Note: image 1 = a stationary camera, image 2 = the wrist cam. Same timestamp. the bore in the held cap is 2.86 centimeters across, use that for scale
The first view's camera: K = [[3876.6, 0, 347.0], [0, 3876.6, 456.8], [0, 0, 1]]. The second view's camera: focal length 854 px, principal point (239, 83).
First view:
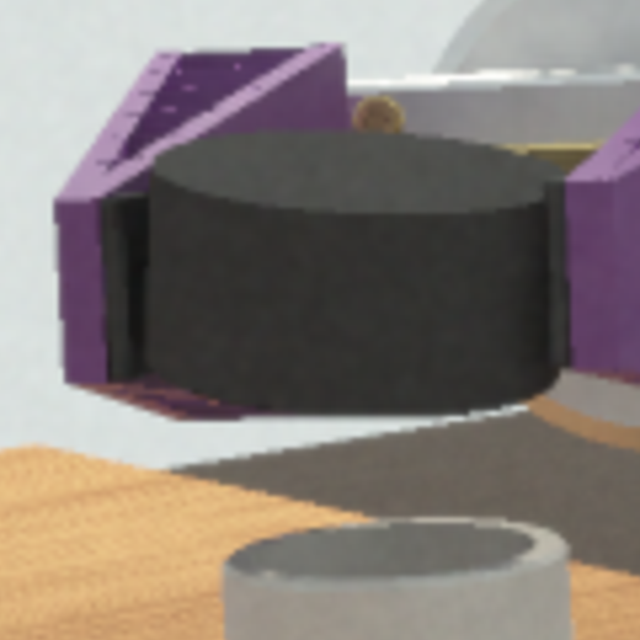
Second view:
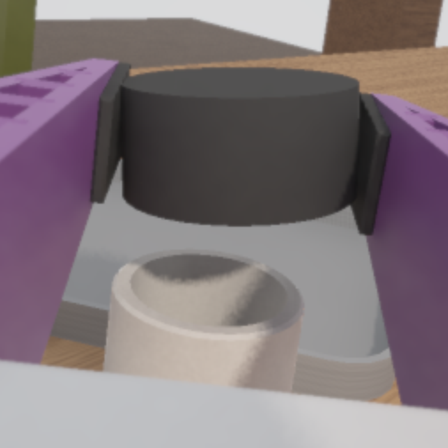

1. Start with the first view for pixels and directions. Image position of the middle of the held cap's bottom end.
(352, 366)
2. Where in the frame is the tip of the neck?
(393, 549)
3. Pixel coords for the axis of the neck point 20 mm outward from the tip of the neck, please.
(378, 302)
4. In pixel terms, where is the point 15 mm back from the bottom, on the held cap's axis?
(360, 181)
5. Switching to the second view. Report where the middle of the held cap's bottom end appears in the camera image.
(239, 192)
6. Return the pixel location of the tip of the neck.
(209, 287)
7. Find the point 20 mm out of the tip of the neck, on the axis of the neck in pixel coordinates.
(226, 155)
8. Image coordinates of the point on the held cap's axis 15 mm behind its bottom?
(239, 87)
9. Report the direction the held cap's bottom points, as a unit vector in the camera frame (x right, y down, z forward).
[0.00, 0.99, 0.13]
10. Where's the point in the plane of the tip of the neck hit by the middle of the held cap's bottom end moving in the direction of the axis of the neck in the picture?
(226, 289)
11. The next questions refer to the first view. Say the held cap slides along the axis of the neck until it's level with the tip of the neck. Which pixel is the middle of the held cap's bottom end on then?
(363, 550)
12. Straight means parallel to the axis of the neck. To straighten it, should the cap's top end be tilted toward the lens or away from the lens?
Away from the lens, 6 degrees.
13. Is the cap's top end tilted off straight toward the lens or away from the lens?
Toward the lens, 6 degrees.
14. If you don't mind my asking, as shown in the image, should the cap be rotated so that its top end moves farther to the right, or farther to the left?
Its top end should move 6° farther to the left.
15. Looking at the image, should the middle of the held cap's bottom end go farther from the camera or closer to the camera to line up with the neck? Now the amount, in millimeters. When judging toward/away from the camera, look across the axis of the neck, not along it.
Closer, 0.6 mm
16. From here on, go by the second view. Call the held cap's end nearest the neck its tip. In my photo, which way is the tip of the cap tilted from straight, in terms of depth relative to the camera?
Toward the camera
